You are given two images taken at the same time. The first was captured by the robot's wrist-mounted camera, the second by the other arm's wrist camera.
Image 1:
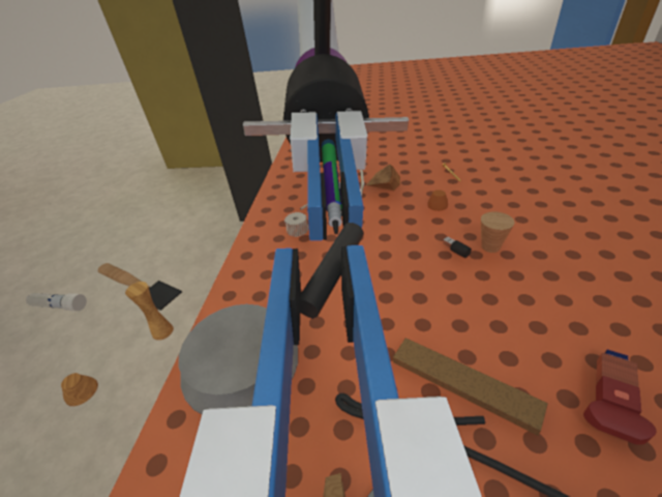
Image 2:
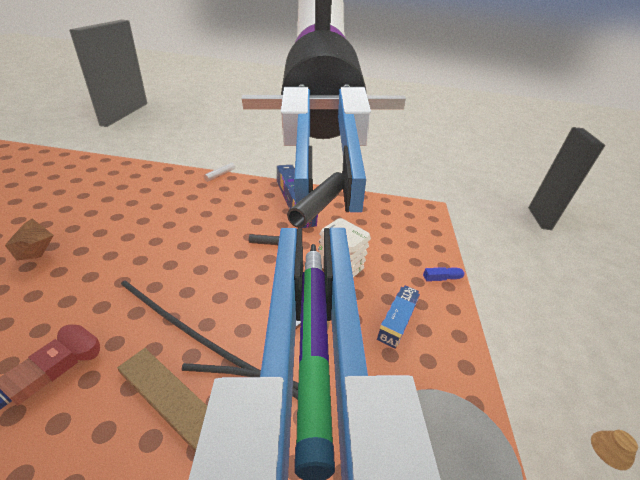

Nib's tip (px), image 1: [336, 232]
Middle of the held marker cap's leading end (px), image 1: [353, 230]
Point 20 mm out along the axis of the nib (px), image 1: [338, 259]
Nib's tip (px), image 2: [313, 245]
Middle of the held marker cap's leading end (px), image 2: [296, 218]
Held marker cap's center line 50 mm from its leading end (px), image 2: [338, 181]
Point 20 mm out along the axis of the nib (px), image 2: [313, 223]
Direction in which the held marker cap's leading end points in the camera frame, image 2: [-0.44, 0.49, -0.75]
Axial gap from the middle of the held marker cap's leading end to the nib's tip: 9.8 mm
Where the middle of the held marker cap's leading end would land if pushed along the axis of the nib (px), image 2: [295, 229]
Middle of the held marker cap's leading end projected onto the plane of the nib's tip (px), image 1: [351, 218]

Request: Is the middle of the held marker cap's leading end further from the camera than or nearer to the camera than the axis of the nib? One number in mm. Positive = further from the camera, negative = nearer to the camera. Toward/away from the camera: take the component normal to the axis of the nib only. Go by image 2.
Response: -8.9

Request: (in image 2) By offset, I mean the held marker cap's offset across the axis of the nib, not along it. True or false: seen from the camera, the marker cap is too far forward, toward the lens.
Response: True

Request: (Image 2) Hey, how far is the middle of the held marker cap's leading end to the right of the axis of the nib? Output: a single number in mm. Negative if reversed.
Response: -8.3

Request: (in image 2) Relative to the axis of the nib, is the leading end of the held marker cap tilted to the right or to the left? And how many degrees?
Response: Left, 27.1 degrees
